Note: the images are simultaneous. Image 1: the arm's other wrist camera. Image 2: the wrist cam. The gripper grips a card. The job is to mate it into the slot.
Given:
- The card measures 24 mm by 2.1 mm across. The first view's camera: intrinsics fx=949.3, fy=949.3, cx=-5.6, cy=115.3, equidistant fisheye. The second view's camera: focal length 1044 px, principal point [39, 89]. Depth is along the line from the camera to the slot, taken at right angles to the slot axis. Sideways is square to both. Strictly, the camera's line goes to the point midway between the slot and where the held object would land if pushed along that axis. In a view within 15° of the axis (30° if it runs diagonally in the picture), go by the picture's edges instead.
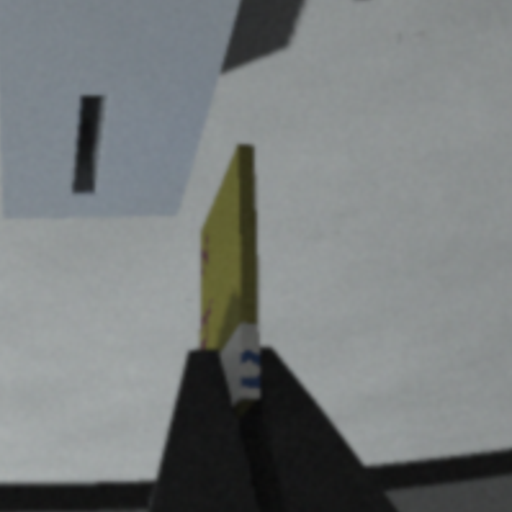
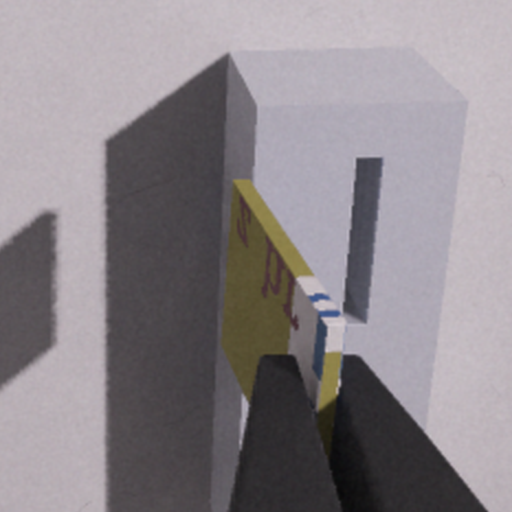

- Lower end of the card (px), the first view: [225, 190]
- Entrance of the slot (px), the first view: [89, 148]
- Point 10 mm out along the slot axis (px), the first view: [93, 215]
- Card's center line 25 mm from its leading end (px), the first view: [226, 370]
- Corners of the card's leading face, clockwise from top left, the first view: [237, 142], [254, 144], [215, 230], [201, 229]
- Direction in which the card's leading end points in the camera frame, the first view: [0.11, -0.84, 0.54]
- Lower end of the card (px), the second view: [234, 263]
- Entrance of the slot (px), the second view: [361, 244]
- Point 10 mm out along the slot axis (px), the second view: [384, 284]
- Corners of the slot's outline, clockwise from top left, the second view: [356, 159], [382, 158], [365, 324], [341, 324]
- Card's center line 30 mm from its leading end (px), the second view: [317, 414]
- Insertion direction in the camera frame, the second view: [0.00, -0.36, 0.93]
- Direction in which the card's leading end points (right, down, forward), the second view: [-0.11, -0.35, 0.93]
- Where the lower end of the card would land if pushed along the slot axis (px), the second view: [226, 240]
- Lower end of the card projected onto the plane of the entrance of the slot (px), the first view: [220, 150]
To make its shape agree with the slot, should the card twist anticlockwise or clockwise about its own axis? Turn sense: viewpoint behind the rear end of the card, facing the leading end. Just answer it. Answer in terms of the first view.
Anticlockwise
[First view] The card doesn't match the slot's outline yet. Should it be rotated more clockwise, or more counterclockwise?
It should be rotated more counterclockwise.
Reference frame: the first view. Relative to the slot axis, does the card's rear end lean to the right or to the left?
Left
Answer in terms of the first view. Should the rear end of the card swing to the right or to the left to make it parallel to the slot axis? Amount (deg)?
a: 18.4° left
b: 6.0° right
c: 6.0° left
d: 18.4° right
b
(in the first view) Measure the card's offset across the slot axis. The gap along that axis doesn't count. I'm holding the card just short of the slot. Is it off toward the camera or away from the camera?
It's off away from the camera.
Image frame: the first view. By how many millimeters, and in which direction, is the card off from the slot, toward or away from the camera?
4.1 mm away from the camera
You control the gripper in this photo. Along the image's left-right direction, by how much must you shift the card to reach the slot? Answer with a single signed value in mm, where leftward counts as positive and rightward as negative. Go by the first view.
+17.5 mm
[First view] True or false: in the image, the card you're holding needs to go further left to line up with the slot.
True
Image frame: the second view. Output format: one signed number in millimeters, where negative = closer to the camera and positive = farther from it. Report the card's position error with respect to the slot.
-8.5
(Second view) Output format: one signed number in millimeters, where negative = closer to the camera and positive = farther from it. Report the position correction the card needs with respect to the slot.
8.5
